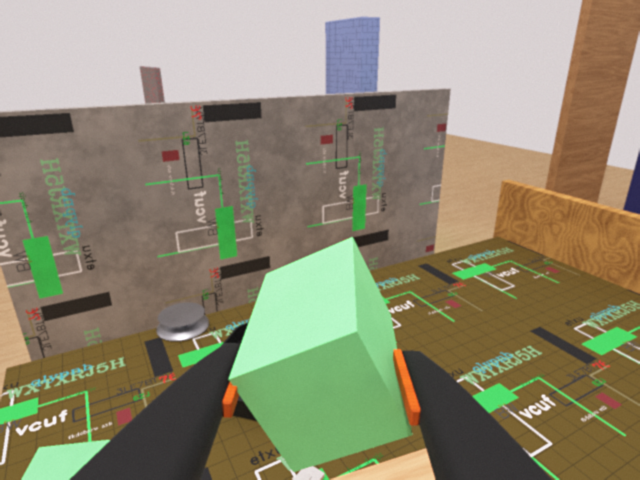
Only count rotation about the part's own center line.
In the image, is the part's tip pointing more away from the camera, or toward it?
Away

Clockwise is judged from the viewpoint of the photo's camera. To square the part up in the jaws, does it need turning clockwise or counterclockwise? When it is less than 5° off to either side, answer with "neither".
Clockwise

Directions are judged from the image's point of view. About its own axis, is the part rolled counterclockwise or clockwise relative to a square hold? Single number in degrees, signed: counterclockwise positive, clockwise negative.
28
